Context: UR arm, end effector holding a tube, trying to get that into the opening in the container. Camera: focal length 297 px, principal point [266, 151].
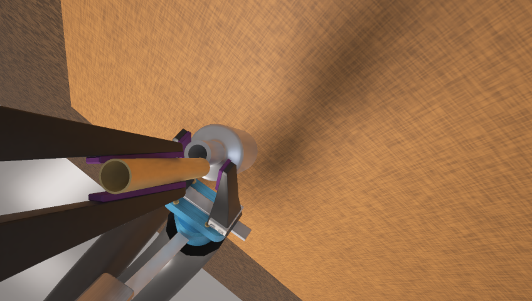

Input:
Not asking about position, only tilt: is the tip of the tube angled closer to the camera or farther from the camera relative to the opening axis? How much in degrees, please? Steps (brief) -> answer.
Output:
Tip at [200, 167]
50 mm back along its center line: [151, 172]
If it were straight, that would be at [155, 178]
The difference has a component of 2.6 px farther from the camera
At about 2.74 px/mm, that's 2.6 / 2.74 = 0.9 mm
Its tail end leans asin(0.9 / 50) = 1° that way, so its tip points closer to the camera
Final answer: 1° closer
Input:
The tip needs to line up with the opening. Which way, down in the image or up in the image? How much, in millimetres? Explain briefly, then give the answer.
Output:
Tip at [200, 167], opening at [197, 154]
Gap along the axis ≈ 8.0 mm
Pushed straight in, it lands at [205, 166]
Its miss has a component of 13.3 px down in the image
Scale that way ≈ 1.84 px/mm
Offset = 13.3 / 1.84 = 7.2 mm
Final answer: 7.2 mm up
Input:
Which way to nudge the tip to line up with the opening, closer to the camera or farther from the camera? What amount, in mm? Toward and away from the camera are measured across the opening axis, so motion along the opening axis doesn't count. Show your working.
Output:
Tip at [200, 167], opening at [197, 154]
Gap along the axis ≈ 8.0 mm
Pushed straight in, it lands at [205, 166]
Its miss has a component of 5.8 px closer to the camera
Scale that way ≈ 1.79 px/mm
Offset = 5.8 / 1.79 = 3.2 mm
Final answer: 3.2 mm farther
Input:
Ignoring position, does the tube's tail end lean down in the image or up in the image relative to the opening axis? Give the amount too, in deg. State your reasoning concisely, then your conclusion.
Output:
Tip at [200, 167]
50 mm back along its center line: [151, 172]
If it were straight, that would be at [155, 178]
The difference has a component of 6.0 px up in the image
At about 2.87 px/mm, that's 6.0 / 2.87 = 2.1 mm
Its tail end leans asin(2.1 / 50) = 2° that way, so its tip points down in the image
Final answer: 2° up
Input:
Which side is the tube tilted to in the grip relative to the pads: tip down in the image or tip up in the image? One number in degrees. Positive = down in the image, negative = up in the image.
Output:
2
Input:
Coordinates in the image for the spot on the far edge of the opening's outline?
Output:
[188, 155]
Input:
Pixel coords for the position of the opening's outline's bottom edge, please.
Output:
[199, 163]
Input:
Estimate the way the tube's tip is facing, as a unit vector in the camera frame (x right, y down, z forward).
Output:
[0.12, 0.02, 0.99]
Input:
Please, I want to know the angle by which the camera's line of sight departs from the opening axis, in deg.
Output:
19
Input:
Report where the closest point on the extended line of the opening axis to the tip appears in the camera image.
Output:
[192, 154]
